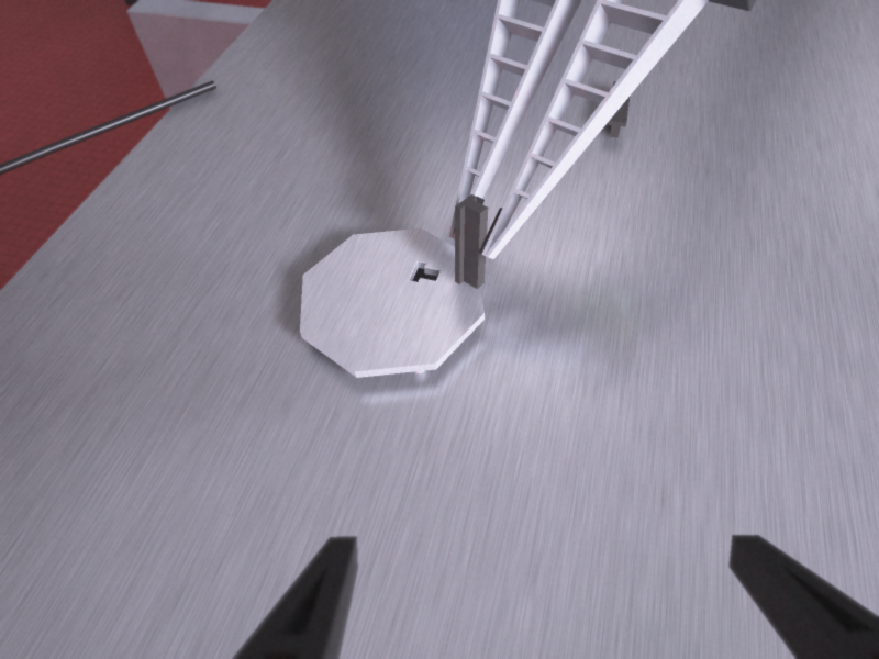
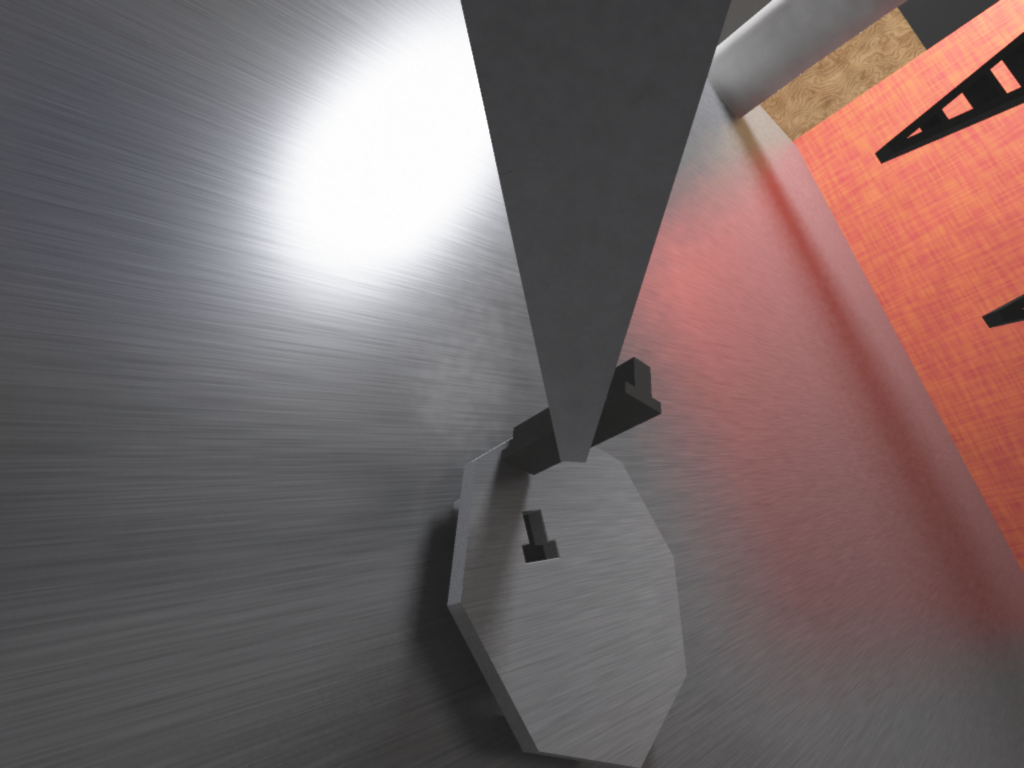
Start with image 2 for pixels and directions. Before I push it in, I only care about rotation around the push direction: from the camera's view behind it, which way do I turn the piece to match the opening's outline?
Counterclockwise
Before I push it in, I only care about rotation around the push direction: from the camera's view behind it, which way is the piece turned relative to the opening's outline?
Clockwise
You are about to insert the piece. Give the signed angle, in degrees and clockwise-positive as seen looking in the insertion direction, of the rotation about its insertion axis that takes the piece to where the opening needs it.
-24°
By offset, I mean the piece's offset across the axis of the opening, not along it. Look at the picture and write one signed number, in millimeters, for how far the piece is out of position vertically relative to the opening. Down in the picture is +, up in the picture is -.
-20 mm
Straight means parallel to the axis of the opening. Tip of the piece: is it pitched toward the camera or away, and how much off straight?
Away, 5°
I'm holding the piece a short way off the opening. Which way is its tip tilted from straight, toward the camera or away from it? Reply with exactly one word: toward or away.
away
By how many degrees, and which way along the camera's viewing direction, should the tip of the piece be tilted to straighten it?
5° toward the camera
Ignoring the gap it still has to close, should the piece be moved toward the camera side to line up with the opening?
Yes
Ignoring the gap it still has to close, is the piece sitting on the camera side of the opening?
No
